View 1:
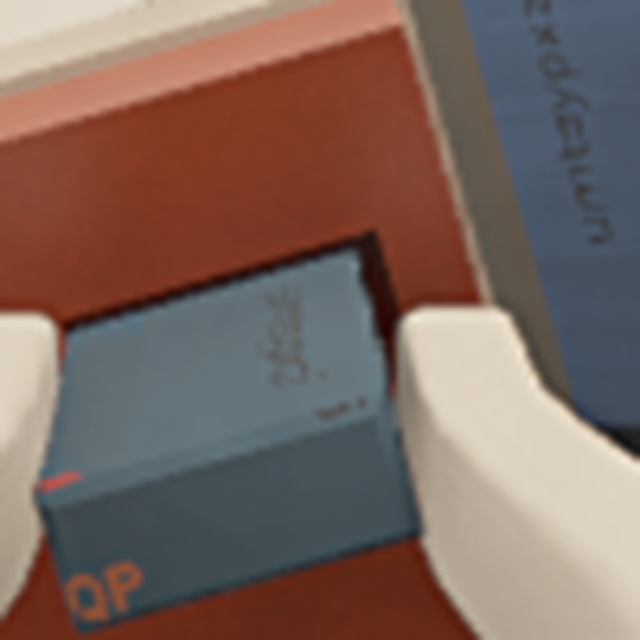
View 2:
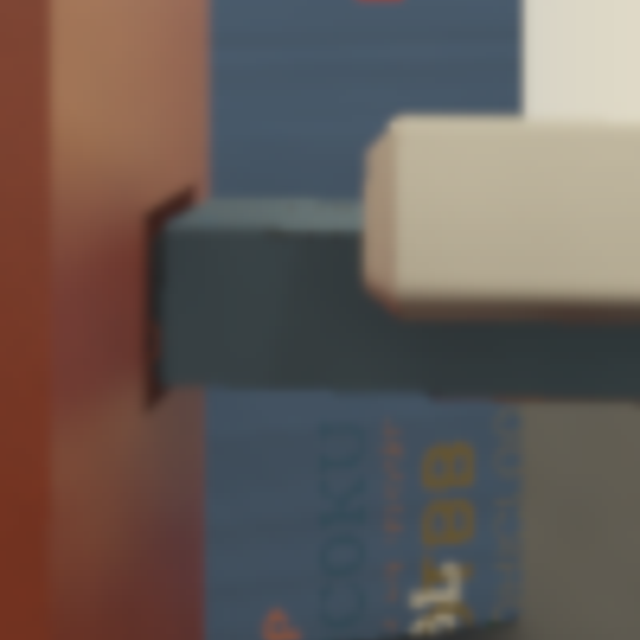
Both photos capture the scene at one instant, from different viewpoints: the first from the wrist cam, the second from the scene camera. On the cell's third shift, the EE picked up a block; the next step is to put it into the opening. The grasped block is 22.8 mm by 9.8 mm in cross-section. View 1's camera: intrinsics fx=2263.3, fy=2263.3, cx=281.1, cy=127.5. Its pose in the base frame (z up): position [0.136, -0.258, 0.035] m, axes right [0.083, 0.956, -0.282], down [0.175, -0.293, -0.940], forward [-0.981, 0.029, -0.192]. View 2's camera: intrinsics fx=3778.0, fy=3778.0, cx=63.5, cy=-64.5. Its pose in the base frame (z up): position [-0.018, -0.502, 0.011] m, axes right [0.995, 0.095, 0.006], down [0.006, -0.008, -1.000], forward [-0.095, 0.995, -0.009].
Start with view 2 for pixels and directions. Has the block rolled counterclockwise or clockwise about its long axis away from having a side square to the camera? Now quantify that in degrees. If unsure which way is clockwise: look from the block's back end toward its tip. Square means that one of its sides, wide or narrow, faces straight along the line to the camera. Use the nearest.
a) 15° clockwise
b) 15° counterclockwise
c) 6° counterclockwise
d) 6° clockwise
c
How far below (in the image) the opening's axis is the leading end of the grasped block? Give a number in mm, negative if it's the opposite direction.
-0.4
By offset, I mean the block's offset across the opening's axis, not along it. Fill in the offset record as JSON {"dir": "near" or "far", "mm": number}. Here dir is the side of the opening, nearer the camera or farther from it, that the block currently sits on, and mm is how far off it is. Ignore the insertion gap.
{"dir": "near", "mm": 0.9}
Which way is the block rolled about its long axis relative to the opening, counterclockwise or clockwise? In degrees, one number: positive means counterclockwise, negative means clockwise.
0
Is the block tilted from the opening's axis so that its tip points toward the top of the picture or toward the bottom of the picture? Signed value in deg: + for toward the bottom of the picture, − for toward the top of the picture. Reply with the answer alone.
0
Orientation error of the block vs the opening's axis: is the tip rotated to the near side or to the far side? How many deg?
0°
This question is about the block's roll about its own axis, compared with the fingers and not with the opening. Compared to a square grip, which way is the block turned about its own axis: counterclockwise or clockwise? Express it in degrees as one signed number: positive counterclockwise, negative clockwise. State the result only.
+16
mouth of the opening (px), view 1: [241, 349]
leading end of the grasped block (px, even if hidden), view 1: [228, 347]
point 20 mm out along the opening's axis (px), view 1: [243, 433]
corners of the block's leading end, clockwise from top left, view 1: [84, 338], [343, 263], [371, 356], [114, 431]
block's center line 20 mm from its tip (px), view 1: [229, 432]
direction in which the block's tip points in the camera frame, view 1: [-0.03, -0.20, 0.98]
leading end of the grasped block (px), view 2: [172, 287]
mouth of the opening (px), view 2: [171, 293]
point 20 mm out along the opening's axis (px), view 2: [484, 300]
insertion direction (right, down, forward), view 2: [-0.99, -0.01, 0.15]
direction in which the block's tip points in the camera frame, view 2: [-0.99, -0.01, 0.16]
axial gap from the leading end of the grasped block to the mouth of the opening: 0.2 mm
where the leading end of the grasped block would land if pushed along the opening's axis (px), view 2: [169, 287]
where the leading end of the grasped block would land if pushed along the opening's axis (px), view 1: [228, 347]
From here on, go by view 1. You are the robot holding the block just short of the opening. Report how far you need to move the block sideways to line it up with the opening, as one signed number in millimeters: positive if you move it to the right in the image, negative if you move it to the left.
+1.0 mm
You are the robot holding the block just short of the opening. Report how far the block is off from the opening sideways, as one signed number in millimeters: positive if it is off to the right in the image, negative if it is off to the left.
-1.0 mm
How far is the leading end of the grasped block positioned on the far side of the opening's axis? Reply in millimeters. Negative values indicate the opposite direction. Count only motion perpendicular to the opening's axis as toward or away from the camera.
-0.2
